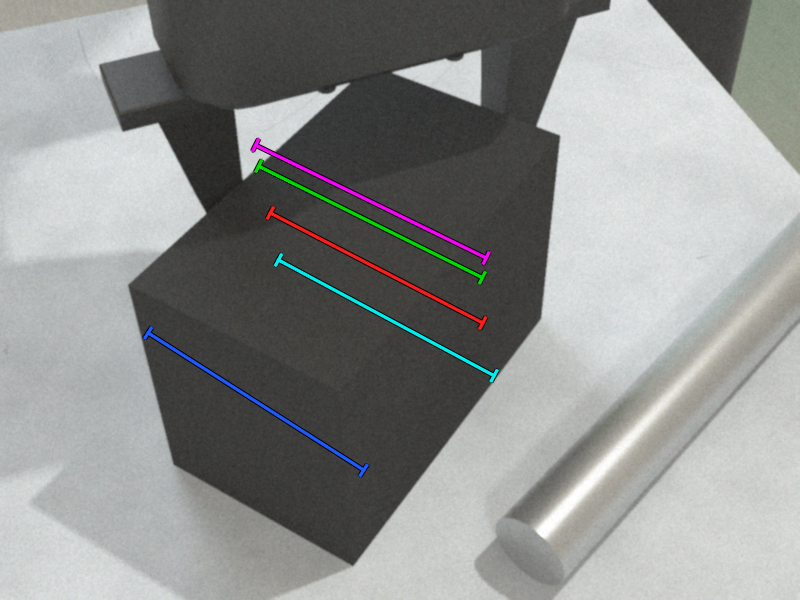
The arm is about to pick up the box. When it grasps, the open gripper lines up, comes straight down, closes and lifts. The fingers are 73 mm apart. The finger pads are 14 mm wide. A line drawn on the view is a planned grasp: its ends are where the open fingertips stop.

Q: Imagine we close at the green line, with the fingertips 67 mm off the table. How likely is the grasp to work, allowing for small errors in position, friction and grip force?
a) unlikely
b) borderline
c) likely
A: c
